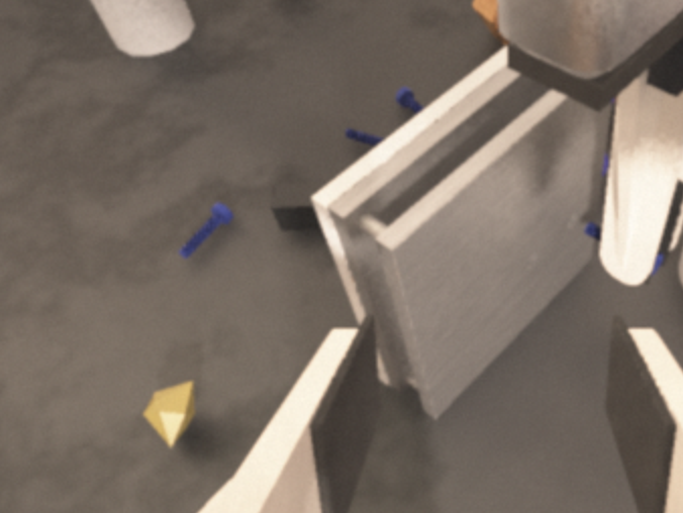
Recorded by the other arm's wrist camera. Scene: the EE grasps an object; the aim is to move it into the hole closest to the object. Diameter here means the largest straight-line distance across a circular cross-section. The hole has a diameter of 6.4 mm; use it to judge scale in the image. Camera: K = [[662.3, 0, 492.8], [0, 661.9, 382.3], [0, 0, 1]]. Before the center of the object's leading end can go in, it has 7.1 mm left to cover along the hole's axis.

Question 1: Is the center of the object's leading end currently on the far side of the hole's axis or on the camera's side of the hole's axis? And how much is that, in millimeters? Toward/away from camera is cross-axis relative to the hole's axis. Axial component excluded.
0.5 mm to the camera's side

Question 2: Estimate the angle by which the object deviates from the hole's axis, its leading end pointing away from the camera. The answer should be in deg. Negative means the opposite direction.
0

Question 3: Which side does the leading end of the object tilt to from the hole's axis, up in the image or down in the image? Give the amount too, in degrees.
0 degrees

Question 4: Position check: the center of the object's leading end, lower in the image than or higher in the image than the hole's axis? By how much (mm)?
0.2 mm higher
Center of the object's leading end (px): [588, 227]
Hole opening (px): [573, 220]
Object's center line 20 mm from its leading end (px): [632, 252]
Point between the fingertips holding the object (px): [635, 262]
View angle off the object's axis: 69 degrees
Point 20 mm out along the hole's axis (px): [616, 244]
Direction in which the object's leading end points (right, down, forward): [-0.76, -0.54, 0.35]
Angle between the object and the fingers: 90 degrees
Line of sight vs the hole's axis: 68 degrees
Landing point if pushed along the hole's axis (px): [572, 219]
